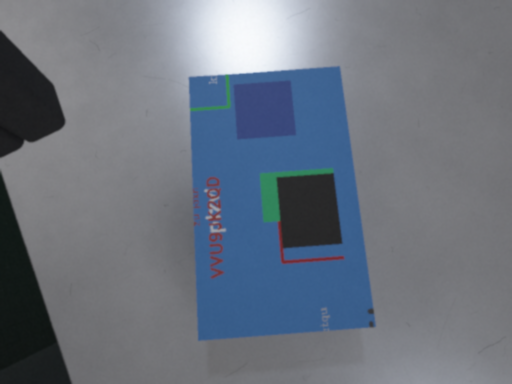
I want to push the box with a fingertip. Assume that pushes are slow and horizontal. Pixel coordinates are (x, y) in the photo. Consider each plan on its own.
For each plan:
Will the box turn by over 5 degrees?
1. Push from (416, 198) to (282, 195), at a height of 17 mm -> No
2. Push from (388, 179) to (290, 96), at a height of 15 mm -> Yes
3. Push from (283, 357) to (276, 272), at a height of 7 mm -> No
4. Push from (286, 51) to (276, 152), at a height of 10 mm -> No
